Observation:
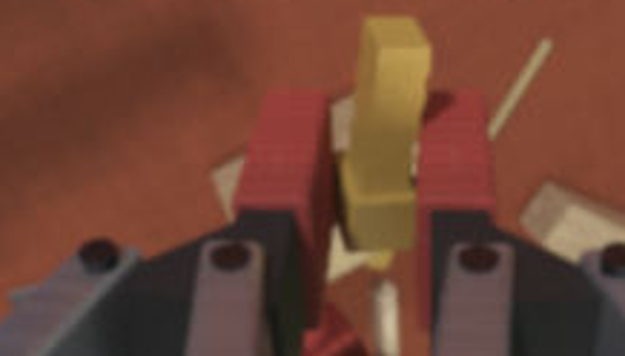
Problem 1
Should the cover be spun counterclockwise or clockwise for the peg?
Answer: Counterclockwise
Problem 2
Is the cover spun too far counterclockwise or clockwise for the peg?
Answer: Clockwise
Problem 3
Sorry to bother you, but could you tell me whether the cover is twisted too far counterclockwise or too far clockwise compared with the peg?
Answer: Clockwise
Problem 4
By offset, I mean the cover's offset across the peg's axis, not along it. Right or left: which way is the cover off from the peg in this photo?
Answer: It's off to the left.
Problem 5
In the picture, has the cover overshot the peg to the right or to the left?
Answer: It has overshot to the left.
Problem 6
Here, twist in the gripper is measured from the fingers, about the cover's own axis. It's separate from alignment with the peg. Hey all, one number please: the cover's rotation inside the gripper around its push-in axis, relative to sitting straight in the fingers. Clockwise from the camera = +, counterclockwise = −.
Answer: -17°
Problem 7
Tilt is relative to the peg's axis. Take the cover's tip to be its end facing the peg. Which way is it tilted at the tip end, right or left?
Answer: left
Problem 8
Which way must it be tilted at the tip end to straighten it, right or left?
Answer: right
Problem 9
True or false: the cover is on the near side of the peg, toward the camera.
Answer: False
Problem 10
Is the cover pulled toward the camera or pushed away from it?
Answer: pushed
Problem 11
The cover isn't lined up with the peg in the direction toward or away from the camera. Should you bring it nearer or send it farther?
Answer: Nearer
